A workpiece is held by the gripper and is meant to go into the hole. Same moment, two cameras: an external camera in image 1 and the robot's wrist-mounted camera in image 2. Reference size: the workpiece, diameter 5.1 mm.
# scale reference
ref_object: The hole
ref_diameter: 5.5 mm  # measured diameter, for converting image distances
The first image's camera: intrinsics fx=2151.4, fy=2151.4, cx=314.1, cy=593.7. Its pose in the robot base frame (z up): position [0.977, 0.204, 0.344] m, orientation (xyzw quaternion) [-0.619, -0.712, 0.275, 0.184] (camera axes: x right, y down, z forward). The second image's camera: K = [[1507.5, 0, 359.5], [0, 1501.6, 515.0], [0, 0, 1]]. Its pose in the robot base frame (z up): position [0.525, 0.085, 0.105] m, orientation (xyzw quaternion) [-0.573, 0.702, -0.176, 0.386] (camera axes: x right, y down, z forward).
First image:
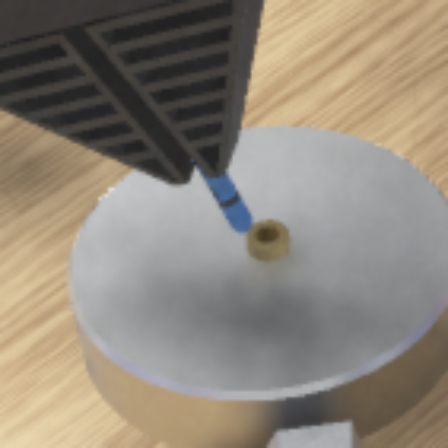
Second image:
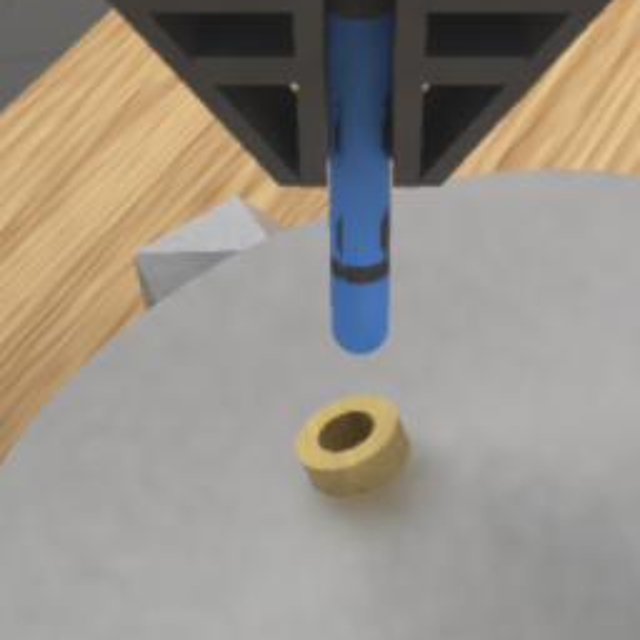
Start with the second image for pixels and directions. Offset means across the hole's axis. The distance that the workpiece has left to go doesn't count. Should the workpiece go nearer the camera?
Yes
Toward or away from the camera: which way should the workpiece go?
Toward the camera
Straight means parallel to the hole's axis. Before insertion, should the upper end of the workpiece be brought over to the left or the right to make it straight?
left
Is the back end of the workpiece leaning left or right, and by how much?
Right, 19°
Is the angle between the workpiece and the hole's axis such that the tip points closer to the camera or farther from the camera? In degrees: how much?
6° farther
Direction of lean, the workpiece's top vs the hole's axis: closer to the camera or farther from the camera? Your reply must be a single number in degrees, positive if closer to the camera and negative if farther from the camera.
6
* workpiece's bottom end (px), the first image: (246, 229)
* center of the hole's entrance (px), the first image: (267, 234)
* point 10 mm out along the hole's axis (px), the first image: (263, 200)
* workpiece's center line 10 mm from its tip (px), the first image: (226, 195)
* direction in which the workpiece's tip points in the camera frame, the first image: [0.40, 0.63, 0.67]
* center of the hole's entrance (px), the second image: (345, 431)
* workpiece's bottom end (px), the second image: (360, 348)
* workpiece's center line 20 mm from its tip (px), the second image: (360, 148)
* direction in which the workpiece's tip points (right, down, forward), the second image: [0.00, 0.73, 0.68]
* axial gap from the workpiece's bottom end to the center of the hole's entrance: 5.1 mm
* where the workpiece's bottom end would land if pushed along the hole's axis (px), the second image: (378, 390)
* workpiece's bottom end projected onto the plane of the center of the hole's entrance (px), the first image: (248, 247)
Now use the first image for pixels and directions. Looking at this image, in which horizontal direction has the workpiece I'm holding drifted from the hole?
To the left.
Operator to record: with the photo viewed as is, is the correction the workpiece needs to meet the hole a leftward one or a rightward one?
Rightward
